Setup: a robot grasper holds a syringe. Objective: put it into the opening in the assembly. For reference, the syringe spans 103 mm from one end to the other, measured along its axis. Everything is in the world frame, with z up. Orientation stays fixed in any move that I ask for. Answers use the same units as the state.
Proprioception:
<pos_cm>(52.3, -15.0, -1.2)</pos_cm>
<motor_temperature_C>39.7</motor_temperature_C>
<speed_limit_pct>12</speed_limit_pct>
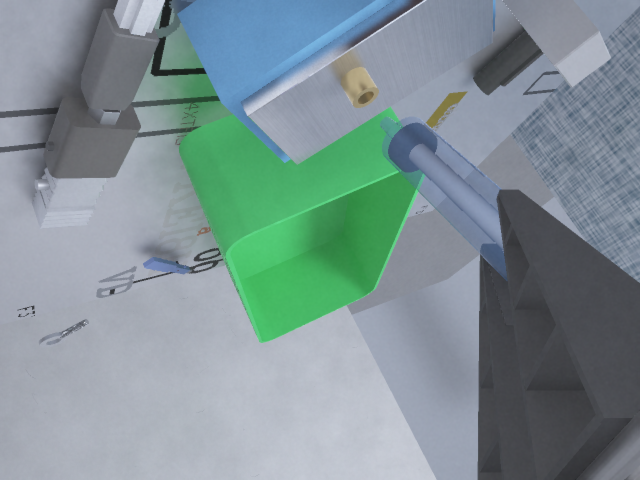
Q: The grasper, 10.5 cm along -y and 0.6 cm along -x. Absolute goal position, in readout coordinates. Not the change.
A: (51.7, -25.5, -1.2)
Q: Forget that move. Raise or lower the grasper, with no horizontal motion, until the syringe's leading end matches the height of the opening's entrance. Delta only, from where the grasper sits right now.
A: (0.0, 0.0, -1.2)
